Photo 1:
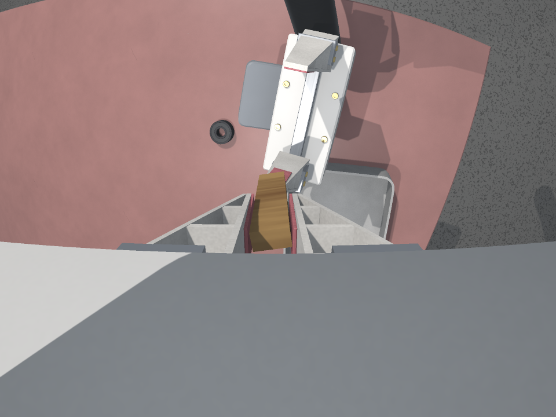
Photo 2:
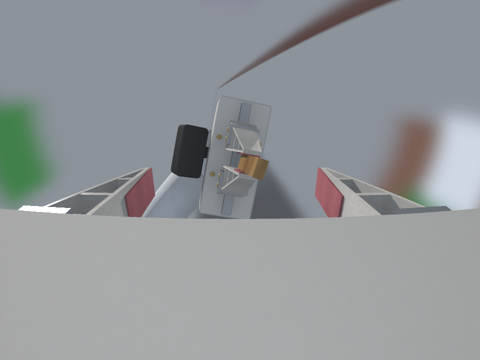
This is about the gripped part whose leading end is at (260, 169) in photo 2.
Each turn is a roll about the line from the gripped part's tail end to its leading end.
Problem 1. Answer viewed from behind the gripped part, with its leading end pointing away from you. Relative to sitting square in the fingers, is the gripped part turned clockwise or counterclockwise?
counterclockwise
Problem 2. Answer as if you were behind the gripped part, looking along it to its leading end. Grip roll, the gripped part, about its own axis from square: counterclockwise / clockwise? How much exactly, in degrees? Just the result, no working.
8 degrees counterclockwise
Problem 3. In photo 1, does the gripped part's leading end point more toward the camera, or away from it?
away
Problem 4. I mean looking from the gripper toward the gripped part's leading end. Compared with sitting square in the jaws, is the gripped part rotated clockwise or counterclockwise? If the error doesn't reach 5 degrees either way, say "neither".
counterclockwise
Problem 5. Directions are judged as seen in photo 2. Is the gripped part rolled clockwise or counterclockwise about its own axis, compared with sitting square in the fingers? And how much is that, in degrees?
8 degrees clockwise
